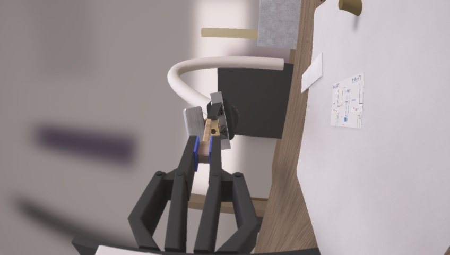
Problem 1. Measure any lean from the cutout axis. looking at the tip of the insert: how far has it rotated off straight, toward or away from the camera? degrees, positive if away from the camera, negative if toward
-7°
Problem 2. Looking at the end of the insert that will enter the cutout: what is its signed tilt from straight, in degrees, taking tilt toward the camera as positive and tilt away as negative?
7°
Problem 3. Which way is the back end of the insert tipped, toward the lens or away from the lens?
Away from the lens
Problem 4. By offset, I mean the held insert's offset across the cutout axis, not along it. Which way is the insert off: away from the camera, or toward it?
toward
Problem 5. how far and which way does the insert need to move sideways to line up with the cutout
7.6 mm right
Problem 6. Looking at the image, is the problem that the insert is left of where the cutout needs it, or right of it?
It's left of it.
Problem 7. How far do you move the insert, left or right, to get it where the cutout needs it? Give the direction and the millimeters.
7.6 mm right
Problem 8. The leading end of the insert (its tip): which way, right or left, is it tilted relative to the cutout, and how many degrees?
Left, 3°
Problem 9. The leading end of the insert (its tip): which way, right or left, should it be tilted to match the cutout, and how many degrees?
Right, 3°
